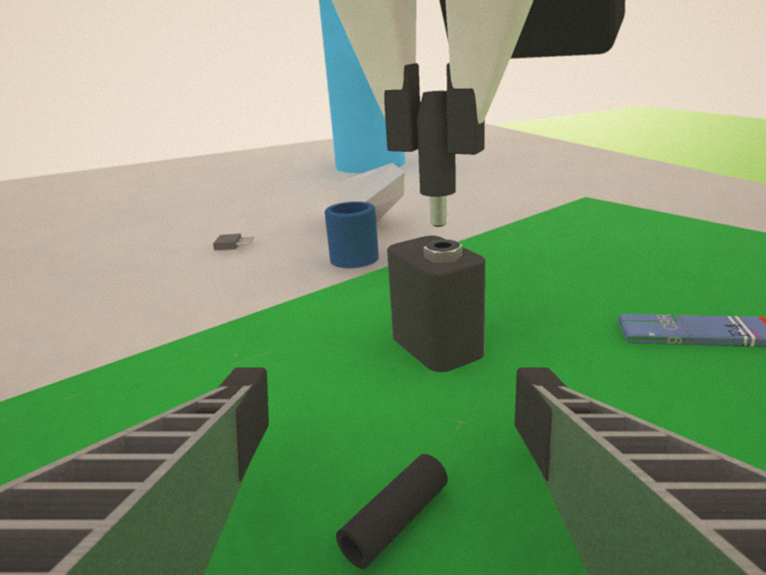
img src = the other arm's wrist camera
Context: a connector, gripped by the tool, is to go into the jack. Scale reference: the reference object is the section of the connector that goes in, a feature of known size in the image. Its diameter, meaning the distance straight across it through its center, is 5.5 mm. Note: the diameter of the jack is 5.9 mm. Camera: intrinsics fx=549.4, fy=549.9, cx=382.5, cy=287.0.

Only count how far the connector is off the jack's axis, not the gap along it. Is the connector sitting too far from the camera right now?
No
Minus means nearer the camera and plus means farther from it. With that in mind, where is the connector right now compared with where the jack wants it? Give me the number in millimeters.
-3 mm
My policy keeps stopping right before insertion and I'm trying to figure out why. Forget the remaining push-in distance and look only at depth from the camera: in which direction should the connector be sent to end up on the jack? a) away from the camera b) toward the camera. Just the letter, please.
a
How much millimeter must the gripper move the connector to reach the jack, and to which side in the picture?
1 mm to the right
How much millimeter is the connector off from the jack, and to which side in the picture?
1 mm to the left
